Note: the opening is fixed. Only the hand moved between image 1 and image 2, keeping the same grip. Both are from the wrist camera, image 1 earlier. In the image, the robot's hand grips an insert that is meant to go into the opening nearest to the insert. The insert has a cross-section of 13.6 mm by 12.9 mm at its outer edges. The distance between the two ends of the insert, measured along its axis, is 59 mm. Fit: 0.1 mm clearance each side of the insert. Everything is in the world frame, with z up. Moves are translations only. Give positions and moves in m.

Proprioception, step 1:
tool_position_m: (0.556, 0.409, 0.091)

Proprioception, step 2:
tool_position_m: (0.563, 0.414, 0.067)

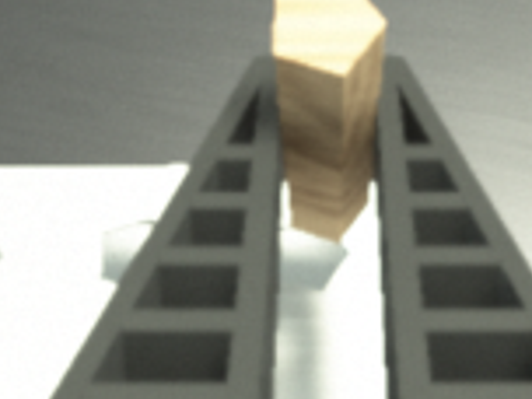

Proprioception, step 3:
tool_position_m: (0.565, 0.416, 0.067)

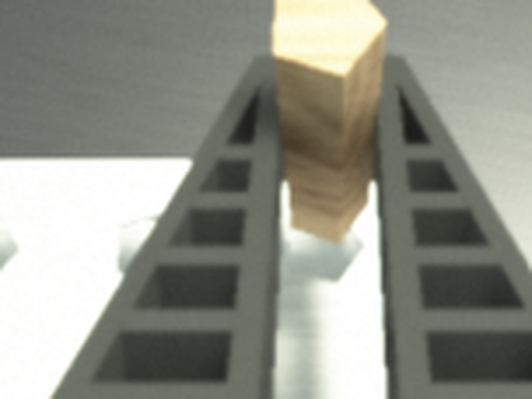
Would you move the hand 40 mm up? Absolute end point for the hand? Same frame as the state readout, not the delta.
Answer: (0.565, 0.416, 0.107)

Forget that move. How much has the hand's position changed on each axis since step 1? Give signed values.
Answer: (0.009, 0.007, -0.024)
